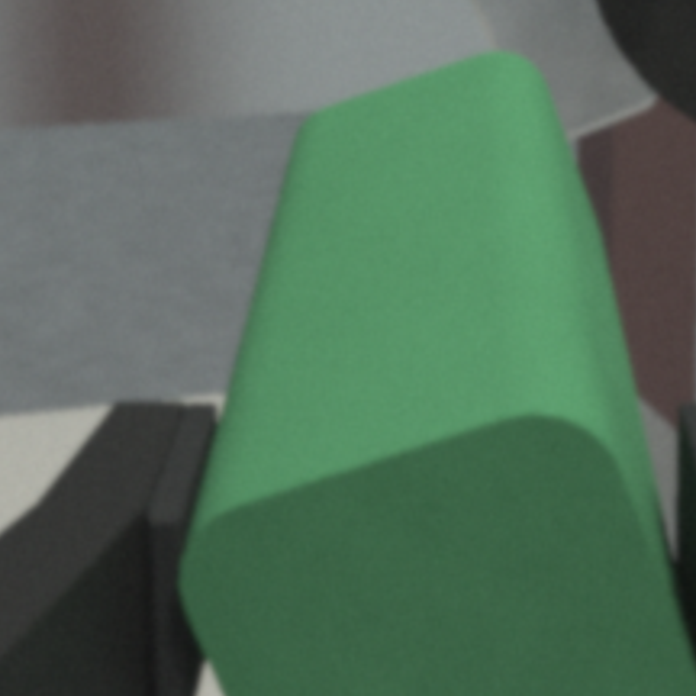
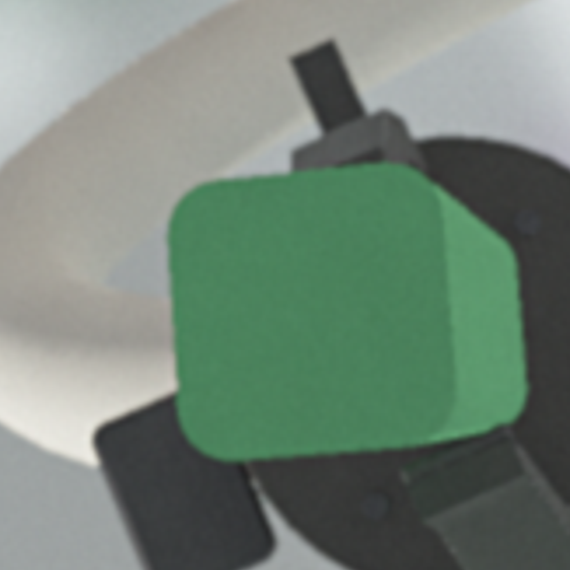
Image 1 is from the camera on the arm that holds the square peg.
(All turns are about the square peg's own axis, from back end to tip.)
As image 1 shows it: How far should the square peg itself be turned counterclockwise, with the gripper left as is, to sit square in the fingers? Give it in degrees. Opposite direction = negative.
-20

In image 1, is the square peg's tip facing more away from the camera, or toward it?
away

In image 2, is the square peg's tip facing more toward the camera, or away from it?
toward

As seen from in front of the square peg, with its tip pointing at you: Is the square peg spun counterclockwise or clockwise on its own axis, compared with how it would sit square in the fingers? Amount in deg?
clockwise, 20 degrees

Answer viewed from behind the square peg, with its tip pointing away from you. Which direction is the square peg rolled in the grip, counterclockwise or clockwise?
counterclockwise

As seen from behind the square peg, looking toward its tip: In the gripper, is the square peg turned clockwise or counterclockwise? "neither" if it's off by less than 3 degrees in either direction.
counterclockwise
